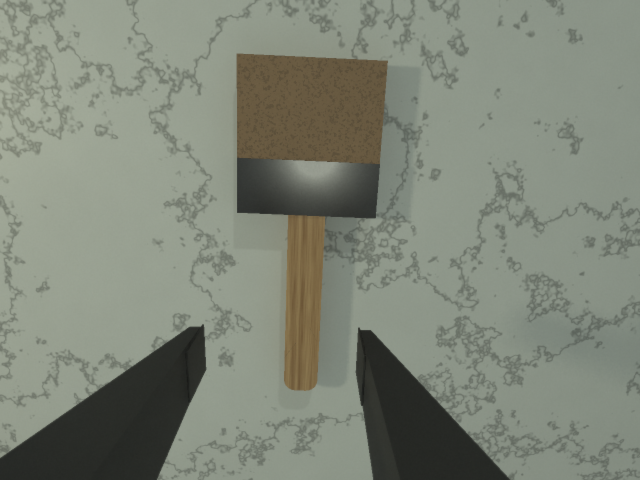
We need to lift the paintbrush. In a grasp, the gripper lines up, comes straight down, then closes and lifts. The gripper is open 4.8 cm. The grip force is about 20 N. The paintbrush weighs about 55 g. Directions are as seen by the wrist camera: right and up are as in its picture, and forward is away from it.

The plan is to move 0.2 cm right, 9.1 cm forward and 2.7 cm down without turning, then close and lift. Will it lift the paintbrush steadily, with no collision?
Yes.

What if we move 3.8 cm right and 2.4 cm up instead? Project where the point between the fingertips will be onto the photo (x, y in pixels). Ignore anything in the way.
[402, 271]

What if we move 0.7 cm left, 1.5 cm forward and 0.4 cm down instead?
[264, 348]

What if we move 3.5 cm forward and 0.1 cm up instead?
[289, 322]

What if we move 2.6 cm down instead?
[281, 429]
